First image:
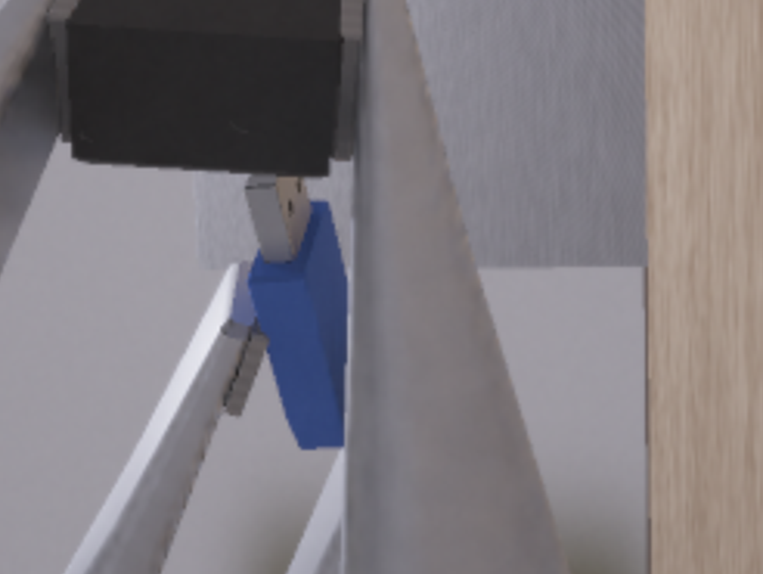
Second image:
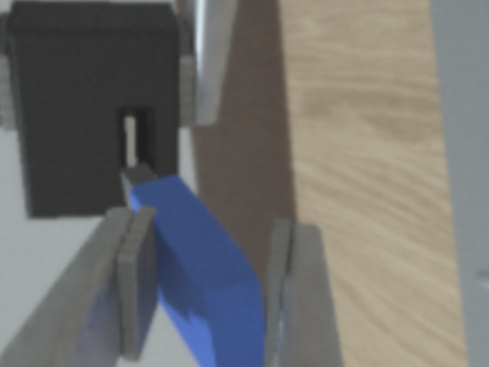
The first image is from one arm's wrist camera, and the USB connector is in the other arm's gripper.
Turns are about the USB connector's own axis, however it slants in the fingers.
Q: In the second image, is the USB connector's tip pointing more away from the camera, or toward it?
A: away

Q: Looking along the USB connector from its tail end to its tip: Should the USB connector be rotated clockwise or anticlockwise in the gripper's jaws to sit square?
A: clockwise
